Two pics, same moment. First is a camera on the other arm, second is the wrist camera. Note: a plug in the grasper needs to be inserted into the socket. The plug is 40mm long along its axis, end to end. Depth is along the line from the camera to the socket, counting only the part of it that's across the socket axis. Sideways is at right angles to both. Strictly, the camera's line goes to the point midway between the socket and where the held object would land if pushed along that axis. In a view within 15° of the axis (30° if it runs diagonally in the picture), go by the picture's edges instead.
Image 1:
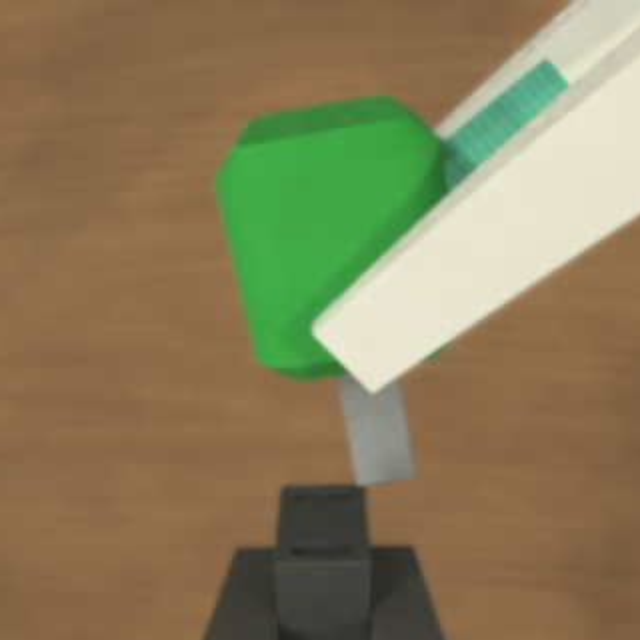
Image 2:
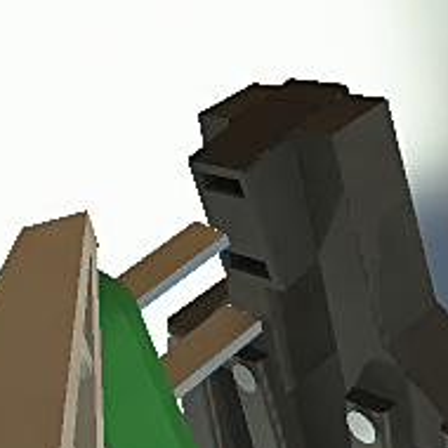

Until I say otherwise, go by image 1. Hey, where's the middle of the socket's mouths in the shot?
[322, 520]
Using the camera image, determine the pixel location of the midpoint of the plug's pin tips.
[381, 454]
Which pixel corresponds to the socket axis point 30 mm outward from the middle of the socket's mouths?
[317, 282]
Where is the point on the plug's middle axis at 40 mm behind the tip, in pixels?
[319, 116]
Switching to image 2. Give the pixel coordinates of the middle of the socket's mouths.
[233, 225]
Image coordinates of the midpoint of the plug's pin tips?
[230, 273]
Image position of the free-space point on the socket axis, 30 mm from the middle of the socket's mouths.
[72, 367]
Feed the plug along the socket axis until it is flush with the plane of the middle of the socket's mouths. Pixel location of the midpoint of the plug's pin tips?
[273, 233]
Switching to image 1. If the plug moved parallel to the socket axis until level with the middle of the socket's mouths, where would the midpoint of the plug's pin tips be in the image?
[380, 517]
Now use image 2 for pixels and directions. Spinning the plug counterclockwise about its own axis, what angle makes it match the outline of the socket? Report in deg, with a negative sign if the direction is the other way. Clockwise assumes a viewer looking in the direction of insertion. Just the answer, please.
-1
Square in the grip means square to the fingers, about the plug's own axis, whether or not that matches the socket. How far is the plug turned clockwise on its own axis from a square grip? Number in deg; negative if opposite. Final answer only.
0
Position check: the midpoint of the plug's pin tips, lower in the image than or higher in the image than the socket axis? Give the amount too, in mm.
Lower, 4 mm
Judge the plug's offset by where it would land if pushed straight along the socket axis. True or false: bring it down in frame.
False
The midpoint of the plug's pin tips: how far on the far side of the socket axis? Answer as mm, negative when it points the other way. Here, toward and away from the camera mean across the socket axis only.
-6
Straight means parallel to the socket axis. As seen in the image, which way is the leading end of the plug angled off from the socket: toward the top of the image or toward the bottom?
bottom
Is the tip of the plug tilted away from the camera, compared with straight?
No
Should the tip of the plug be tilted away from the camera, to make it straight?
Yes
